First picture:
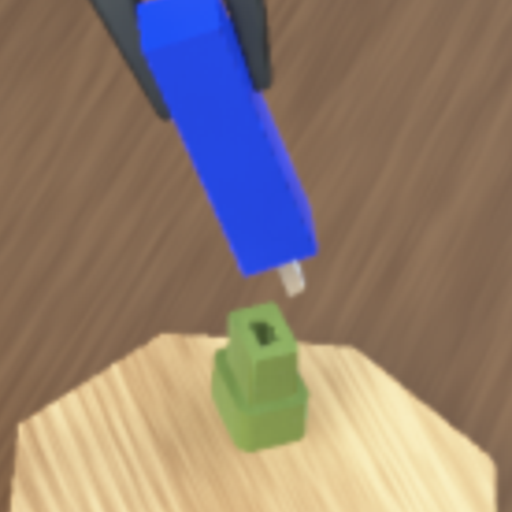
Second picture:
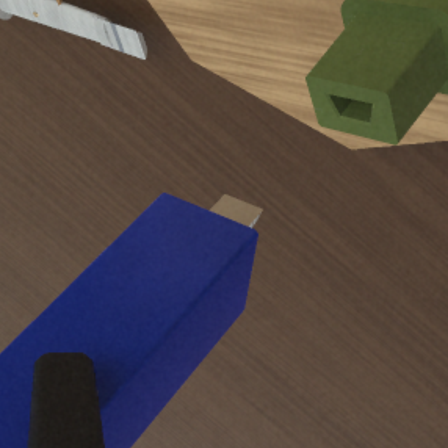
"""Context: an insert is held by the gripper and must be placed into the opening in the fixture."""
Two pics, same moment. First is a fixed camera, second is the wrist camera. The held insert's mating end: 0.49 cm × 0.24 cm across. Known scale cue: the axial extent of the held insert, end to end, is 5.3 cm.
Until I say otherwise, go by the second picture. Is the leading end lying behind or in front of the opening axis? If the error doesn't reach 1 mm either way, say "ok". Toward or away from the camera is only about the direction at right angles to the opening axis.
behind
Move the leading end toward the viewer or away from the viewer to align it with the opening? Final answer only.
toward
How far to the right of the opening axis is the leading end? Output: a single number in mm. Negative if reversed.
-2.5
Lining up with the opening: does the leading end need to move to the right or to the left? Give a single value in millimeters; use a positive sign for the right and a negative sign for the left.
2.5
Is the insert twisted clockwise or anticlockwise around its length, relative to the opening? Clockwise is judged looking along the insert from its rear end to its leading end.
clockwise
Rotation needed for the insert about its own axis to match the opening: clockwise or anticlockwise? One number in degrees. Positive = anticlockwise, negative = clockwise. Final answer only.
15
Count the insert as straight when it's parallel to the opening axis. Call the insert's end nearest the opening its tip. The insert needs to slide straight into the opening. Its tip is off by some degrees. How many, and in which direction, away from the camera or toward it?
22 degrees, away from the camera.
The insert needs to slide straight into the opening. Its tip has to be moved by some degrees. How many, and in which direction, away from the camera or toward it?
22 degrees, toward the camera.
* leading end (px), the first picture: [295, 283]
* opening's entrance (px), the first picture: [264, 331]
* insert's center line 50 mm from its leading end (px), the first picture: [184, 30]
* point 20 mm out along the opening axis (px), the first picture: [270, 238]
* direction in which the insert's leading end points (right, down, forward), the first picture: [0.38, 0.80, 0.47]
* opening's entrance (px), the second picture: [351, 110]
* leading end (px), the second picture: [242, 210]
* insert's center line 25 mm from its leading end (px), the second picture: [123, 341]
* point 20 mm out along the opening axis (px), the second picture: [244, 244]
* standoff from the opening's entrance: 14.7 mm
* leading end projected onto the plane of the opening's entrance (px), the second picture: [317, 116]
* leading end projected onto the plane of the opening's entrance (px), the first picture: [290, 351]
